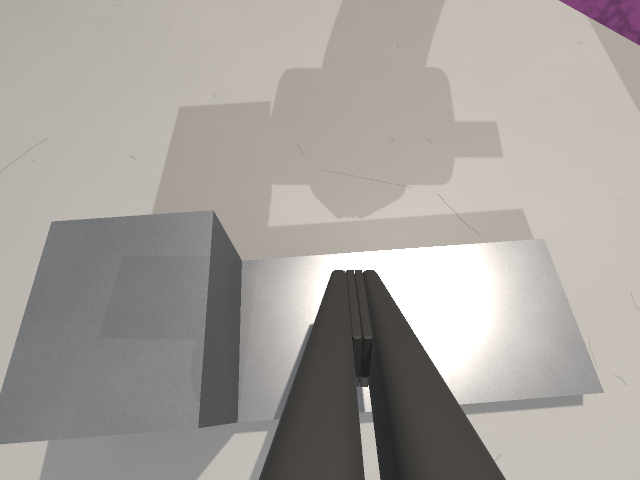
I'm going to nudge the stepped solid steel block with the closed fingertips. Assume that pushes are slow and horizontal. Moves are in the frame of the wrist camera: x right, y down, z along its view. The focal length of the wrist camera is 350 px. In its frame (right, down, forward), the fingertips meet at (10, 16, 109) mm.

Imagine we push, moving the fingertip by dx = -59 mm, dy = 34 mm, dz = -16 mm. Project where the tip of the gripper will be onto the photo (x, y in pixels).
(137, 428)

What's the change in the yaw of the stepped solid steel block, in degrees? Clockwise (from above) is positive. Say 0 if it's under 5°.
21
